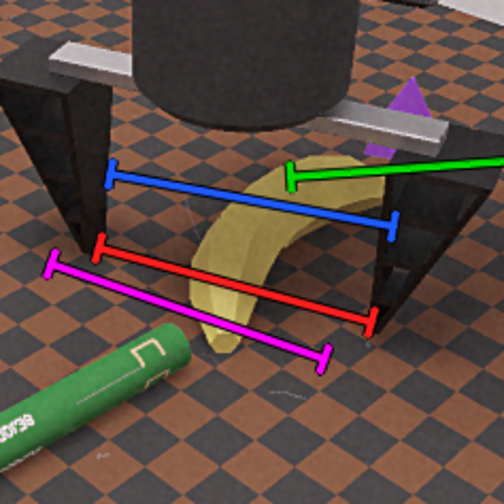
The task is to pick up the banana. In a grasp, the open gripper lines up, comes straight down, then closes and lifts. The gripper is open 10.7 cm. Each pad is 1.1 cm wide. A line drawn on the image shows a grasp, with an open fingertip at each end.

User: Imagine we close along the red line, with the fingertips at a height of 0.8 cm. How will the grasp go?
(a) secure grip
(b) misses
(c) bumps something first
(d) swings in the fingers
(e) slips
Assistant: a
